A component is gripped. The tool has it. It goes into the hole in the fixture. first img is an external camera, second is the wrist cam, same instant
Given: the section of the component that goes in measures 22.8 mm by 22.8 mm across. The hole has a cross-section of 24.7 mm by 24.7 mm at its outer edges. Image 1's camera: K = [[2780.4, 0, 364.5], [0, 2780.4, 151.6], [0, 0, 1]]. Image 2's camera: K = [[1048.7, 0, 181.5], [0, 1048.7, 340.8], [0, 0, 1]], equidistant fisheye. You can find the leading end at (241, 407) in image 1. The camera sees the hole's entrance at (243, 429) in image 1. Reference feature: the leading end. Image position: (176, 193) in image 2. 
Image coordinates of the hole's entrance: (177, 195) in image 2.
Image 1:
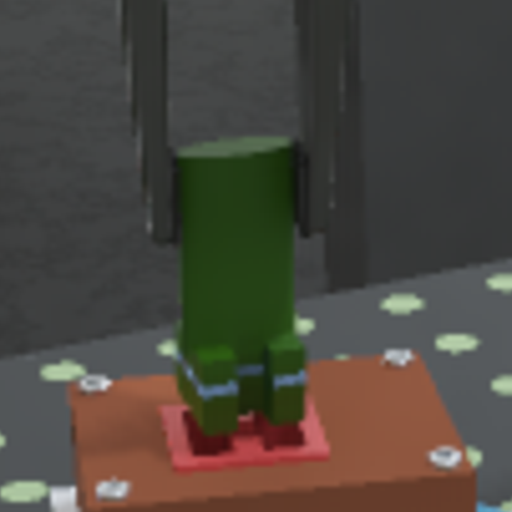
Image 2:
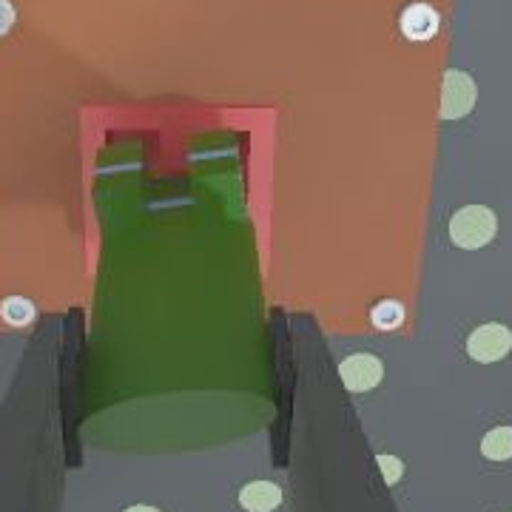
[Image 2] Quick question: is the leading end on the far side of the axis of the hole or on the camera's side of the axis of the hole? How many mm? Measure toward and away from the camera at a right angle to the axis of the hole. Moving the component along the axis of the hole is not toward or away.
2.2 mm to the camera's side
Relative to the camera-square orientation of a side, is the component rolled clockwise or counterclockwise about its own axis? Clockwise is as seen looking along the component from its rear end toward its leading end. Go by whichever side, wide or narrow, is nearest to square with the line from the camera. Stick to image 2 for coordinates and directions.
Counterclockwise
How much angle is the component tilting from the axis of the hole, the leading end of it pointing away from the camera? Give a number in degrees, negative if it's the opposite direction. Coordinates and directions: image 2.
-2
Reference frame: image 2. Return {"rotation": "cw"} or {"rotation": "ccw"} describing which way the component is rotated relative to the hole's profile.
{"rotation": "ccw"}
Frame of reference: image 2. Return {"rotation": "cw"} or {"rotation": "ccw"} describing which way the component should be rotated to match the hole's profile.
{"rotation": "cw"}
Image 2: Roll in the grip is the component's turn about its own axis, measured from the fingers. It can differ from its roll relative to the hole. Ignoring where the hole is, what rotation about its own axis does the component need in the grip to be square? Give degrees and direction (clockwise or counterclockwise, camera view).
9° clockwise
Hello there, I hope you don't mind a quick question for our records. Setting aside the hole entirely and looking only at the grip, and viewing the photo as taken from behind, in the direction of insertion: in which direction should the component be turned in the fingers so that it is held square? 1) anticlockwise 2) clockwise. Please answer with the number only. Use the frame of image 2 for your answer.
2
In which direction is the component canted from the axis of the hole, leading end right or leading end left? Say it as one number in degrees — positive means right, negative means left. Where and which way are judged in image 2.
-1
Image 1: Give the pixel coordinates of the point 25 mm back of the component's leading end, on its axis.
(238, 301)
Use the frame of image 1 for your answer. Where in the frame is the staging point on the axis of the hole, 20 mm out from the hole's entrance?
(239, 342)
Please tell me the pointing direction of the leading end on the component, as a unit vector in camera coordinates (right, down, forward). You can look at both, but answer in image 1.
[0.01, 0.94, 0.35]
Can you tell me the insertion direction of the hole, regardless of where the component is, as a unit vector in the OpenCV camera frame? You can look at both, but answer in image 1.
[0.03, 0.95, 0.31]
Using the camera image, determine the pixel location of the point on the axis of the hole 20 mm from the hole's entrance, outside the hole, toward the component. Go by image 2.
(175, 249)
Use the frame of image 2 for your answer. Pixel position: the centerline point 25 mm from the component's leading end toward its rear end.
(176, 271)
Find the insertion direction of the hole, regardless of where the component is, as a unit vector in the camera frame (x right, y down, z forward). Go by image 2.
[0.01, -0.55, 0.83]
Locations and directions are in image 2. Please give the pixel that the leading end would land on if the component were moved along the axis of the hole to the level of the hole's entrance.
(177, 184)
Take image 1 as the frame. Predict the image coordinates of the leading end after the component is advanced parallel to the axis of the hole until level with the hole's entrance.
(242, 425)
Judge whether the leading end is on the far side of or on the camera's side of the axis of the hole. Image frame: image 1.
Far side
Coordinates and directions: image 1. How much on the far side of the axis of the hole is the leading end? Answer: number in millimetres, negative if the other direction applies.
2.2
